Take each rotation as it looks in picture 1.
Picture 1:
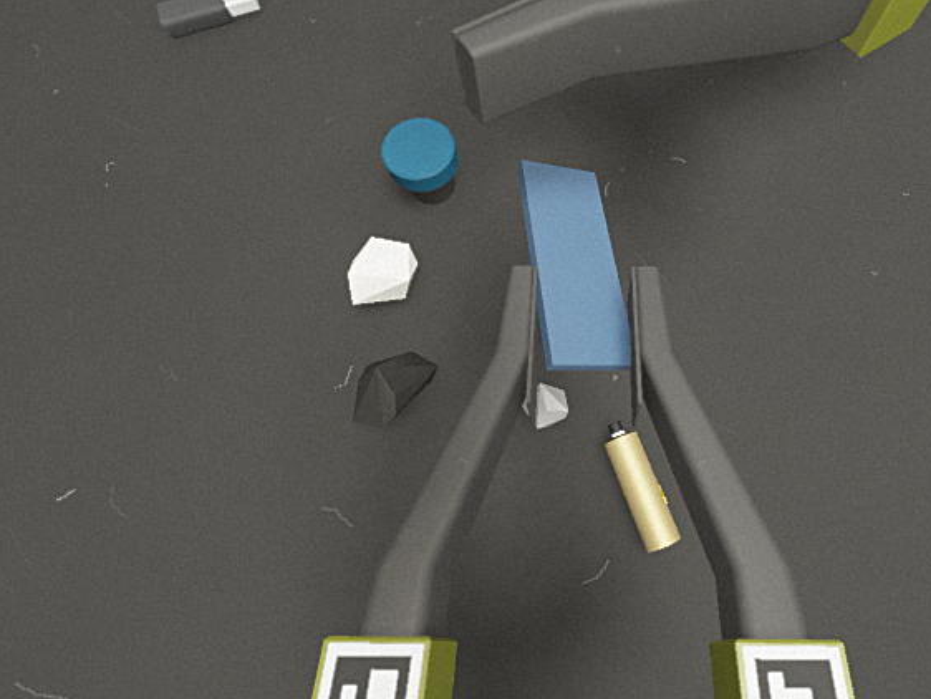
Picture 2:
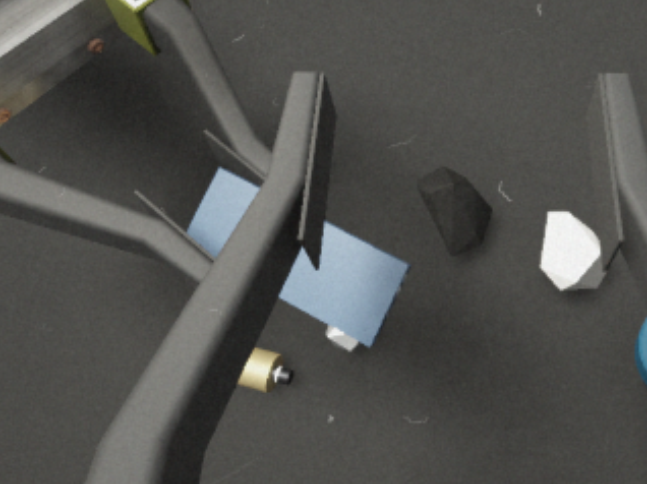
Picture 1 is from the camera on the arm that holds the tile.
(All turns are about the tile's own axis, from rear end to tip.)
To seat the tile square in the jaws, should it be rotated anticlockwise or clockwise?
anticlockwise
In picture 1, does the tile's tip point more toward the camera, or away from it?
away
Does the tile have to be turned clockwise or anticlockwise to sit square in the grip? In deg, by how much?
25 deg anticlockwise
